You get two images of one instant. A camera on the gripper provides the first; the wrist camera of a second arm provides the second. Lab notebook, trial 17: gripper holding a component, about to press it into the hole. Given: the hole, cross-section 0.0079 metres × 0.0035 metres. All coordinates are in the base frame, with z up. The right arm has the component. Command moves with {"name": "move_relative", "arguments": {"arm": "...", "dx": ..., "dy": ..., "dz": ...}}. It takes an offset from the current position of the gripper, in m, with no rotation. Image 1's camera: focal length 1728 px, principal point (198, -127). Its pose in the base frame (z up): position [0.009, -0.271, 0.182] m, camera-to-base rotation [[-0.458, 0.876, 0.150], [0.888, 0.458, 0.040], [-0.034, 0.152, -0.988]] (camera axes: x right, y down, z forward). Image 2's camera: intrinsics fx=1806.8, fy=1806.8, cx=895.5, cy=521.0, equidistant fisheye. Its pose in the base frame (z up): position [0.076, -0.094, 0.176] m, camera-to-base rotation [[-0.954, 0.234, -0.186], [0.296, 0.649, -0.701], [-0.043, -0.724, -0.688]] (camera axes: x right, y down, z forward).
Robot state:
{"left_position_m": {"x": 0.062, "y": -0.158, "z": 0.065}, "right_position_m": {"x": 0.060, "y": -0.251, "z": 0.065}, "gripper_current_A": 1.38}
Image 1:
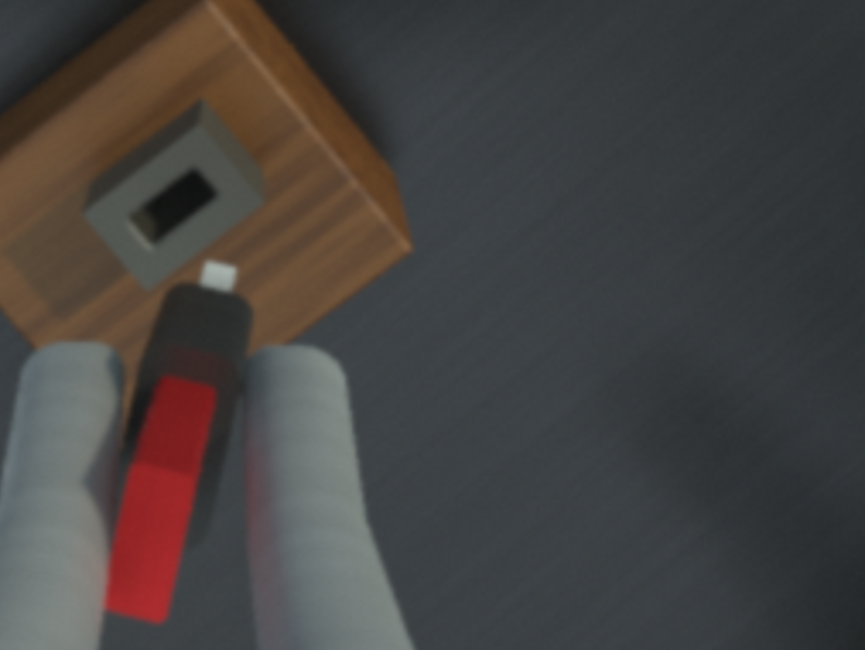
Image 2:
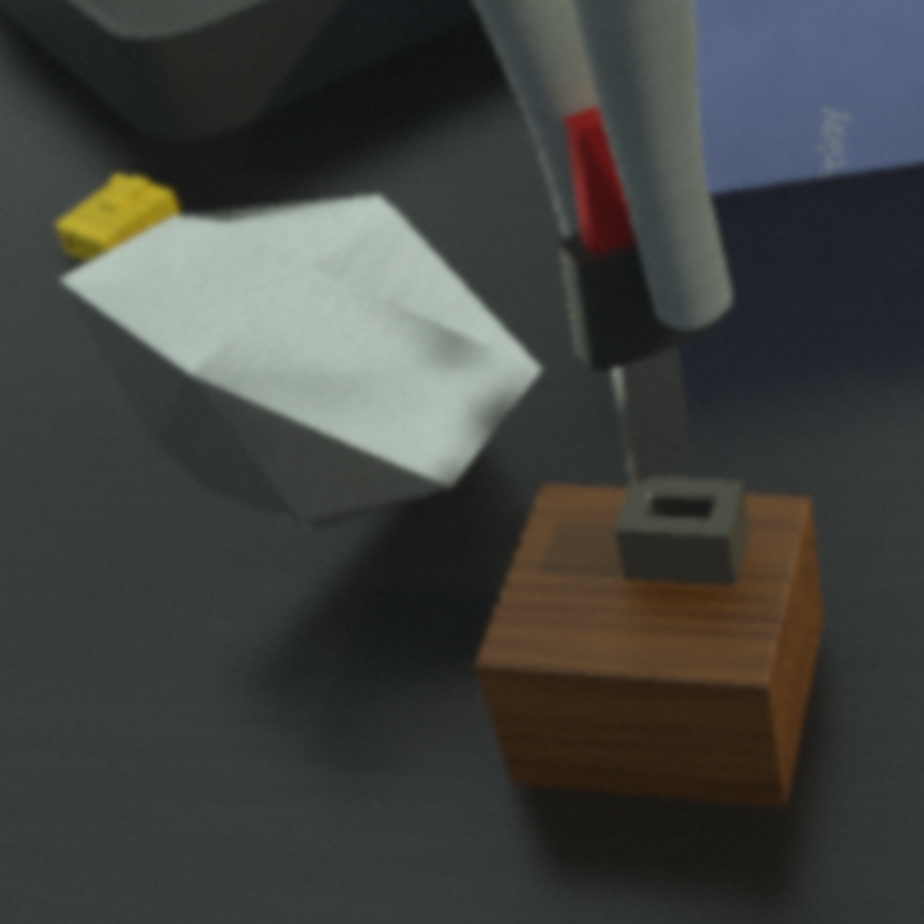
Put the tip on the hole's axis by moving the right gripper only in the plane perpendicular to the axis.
{"name": "move_relative", "arguments": {"arm": "right", "dx": -0.002, "dy": -0.005, "dz": 0.000}}
